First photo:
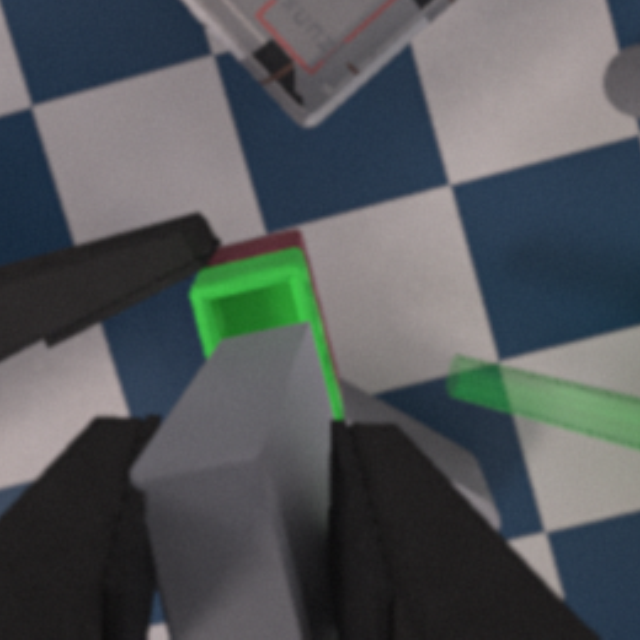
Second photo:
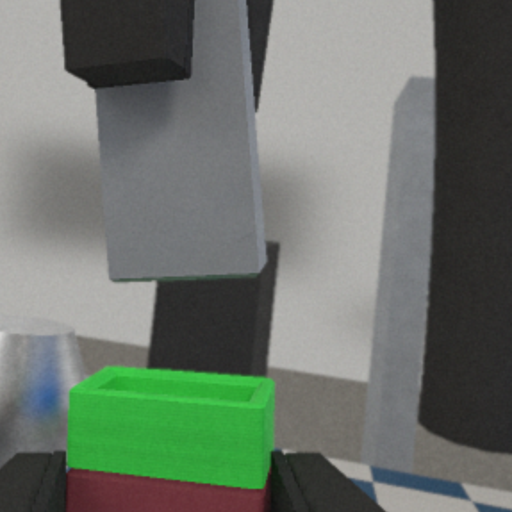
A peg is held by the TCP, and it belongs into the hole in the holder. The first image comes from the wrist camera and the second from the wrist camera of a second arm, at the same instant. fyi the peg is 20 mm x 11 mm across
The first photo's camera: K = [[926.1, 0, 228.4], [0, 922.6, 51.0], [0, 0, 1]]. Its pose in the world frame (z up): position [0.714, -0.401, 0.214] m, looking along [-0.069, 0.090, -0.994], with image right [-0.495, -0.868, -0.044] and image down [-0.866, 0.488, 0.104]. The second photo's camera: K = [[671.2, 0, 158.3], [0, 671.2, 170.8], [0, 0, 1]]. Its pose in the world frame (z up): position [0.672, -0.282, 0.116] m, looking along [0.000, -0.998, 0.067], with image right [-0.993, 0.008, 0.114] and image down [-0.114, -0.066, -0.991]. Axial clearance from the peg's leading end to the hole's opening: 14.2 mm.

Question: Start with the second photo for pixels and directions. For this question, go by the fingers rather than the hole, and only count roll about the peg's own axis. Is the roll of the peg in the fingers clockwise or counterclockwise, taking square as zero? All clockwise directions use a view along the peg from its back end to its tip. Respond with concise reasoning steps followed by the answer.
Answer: Across its tip, its midline runs from (125, 277) to (259, 271)
Square in the fingers, that would run from (132, 274) to (254, 274)
So it's rolled about 16° counterclockwise
Final answer: Counterclockwise
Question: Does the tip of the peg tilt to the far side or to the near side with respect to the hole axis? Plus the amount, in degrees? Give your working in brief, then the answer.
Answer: If it were straight, the peg would be seen about 86° from end-on
It's seen about 82° from end-on
Its back end leans 86 - 82 = 4° to the near side, so its tip points to the far side
Final answer: Far side, 4°
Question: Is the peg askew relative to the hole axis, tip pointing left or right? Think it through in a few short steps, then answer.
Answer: Tip at (190, 274)
20 mm back along its center line: (179, 130)
If it were straight, that would be at (193, 130)
The difference has a component of 13.6 px left
At about 7.18 px/mm, that's 13.6 / 7.18 = 1.9 mm
Its back end leans asin(1.9 / 20) = 5° that way, so its tip points right
Final answer: Right
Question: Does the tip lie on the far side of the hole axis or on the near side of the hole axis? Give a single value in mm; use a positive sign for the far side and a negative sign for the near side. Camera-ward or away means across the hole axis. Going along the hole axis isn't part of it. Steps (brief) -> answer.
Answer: The second photo: tip at (190, 274), hole at (175, 383)
The first photo: tip at (286, 412), hole at (267, 364)
Let g be the gap along the axis, d the offset away from the second photo's camera, and s the offset to the right in the second photo
s ≈ 1.7 mm
In the second photo it looks 14.3 mm out along the axis: 0.98 g + 0.22 d = 14.3
In the first photo it looks 2.7 mm across the axis (right is positive): 0.85 d + 0.52 s = 2.7
Solving: g = 14.1 mm, d = 2.1 mm
Final answer: 2.1
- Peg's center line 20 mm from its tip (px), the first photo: (263, 482)
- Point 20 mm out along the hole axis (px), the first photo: (262, 427)
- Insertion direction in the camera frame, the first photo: [0.07, -0.01, 1.00]
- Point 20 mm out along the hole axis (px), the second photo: (178, 231)
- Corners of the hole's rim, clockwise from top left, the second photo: (89, 386), (116, 369), (256, 380), (246, 399)
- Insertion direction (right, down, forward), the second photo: [-0.02, 1.00, -0.09]
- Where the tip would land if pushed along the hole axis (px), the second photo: (188, 379)
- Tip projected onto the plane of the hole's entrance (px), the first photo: (287, 369)
